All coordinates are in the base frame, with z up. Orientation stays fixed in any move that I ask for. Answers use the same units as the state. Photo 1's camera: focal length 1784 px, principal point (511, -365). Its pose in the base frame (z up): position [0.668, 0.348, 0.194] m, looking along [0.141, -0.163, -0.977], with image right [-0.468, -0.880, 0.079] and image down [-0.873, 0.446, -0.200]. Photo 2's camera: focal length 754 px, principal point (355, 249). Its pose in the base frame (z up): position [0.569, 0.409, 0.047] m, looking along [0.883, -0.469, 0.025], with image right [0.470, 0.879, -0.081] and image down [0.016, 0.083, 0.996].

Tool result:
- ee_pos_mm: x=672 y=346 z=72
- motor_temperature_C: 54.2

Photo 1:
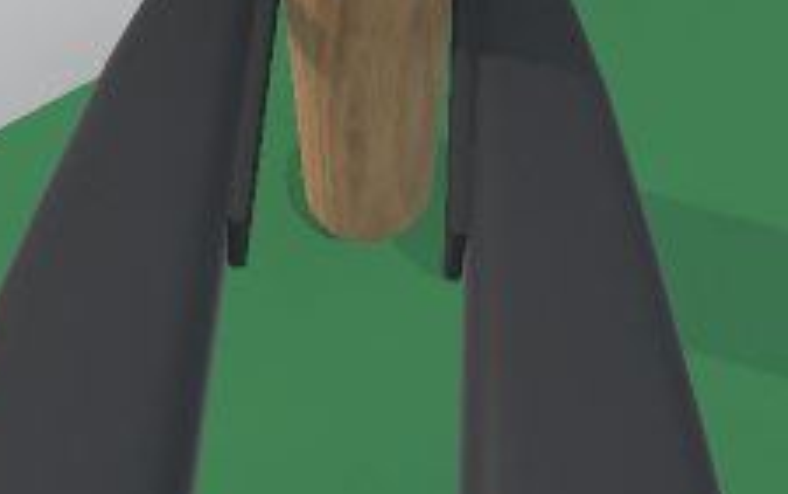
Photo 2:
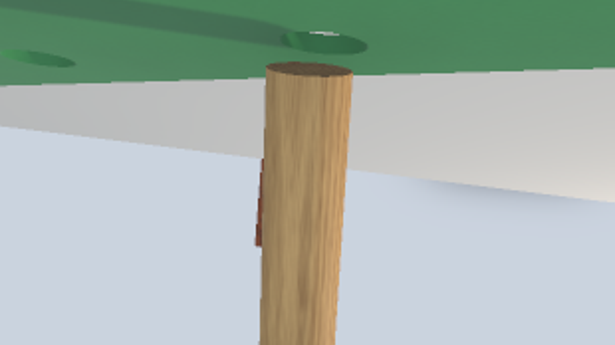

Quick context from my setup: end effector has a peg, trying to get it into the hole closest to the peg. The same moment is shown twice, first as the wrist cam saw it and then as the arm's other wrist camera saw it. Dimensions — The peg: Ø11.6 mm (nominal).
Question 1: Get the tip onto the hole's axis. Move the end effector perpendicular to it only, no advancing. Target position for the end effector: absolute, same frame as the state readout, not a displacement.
x=673 y=347 z=72

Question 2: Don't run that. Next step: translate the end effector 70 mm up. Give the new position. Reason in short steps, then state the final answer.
Now at x=672 y=346 z=72
Move by x=0 y=0 z=70
x: 672 + 0 = 672
y: 346 + 0 = 346
z: 72 + 70 = 142
Answer: x=672 y=346 z=142
